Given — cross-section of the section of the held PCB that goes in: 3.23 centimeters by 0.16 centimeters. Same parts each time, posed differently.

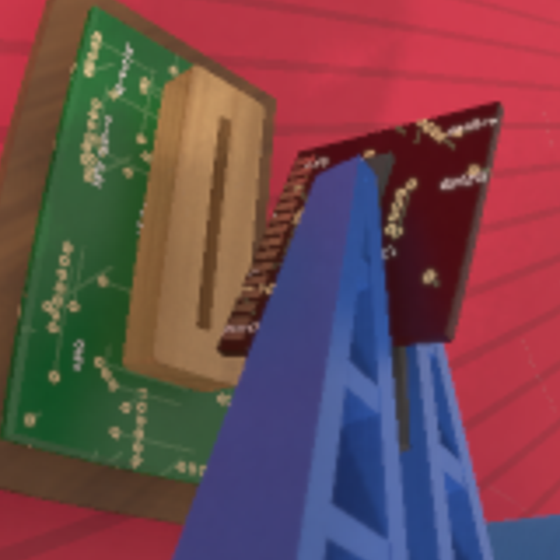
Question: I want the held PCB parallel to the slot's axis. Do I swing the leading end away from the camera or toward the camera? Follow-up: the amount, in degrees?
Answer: away, 1°

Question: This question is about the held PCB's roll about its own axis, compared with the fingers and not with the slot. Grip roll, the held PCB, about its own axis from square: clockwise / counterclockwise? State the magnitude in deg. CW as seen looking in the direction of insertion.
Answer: 0°
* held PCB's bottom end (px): [262, 246]
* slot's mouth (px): [214, 217]

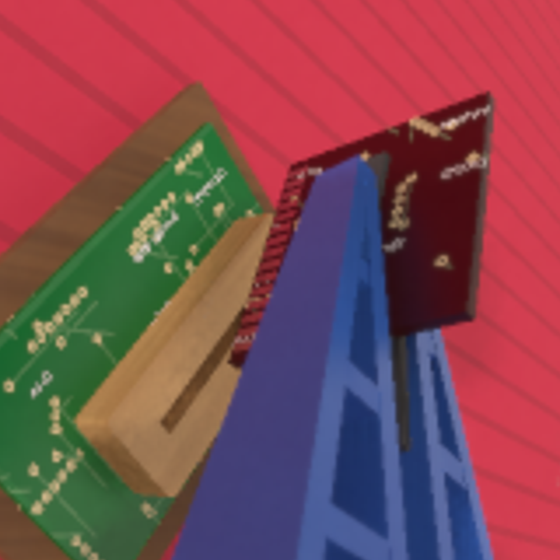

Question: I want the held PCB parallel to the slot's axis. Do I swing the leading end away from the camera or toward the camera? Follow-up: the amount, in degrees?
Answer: away, 1°

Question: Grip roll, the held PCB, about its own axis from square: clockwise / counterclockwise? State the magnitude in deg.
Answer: 0°
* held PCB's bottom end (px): [264, 258]
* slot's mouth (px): [225, 343]

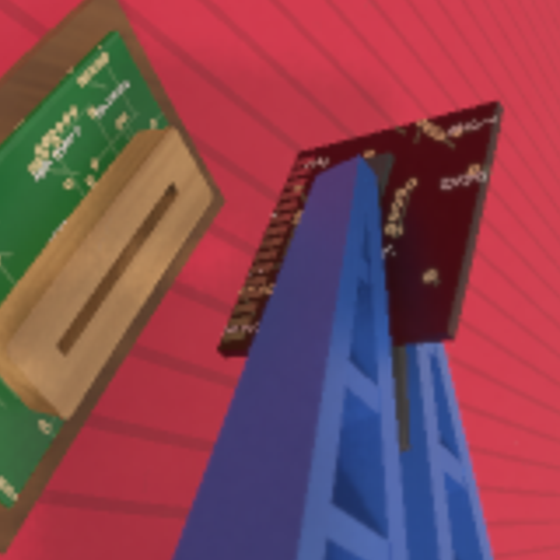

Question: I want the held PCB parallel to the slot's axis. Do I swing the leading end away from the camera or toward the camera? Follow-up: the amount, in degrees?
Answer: toward, 7°

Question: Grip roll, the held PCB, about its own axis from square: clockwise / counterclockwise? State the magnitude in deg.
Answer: 0°
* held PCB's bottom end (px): [262, 247]
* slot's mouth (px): [121, 263]

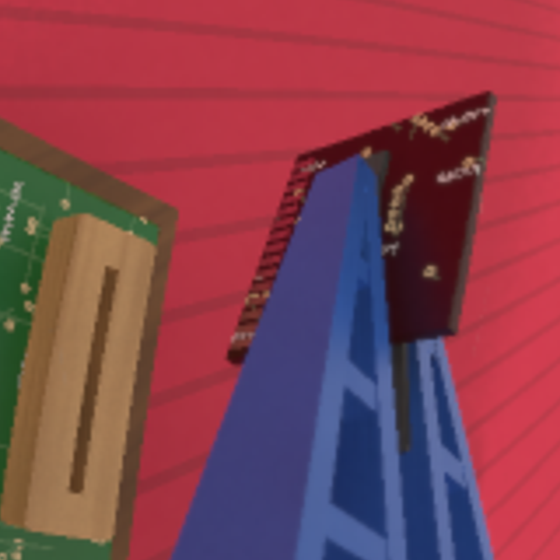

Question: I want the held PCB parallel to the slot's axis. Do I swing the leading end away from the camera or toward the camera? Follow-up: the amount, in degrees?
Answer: toward, 2°

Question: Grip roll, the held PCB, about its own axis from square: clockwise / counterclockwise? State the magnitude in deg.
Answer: counterclockwise, 2°
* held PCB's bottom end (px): [266, 253]
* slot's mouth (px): [92, 378]
